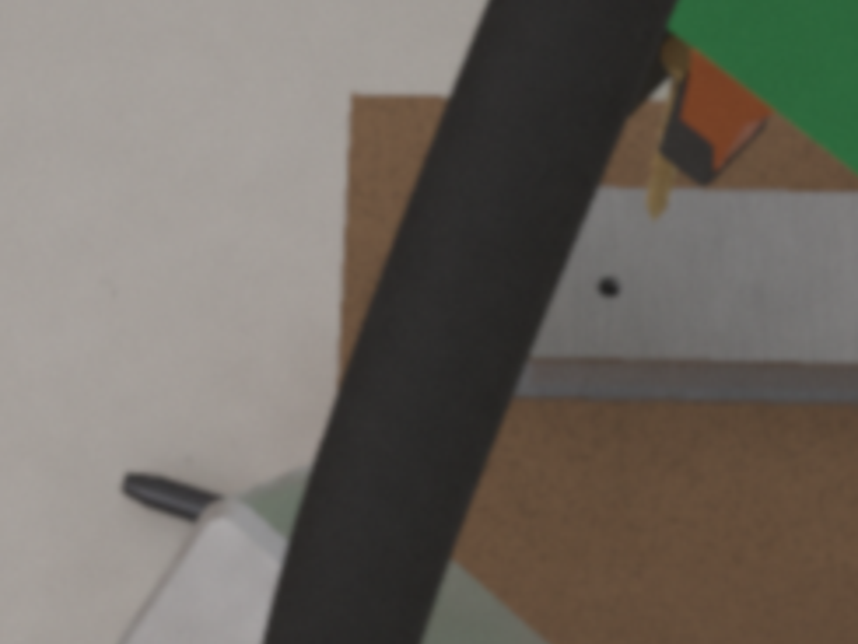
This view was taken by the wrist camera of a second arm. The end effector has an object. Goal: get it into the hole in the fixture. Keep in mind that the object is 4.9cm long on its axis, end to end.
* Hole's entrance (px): [609, 287]
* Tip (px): [653, 220]
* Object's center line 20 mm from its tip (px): [667, 156]
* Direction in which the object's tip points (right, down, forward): [-0.02, 0.41, 0.91]
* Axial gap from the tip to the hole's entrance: 25 mm
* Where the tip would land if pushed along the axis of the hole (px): [637, 290]
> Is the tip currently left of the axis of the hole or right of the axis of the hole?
Right
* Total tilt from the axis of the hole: 0°
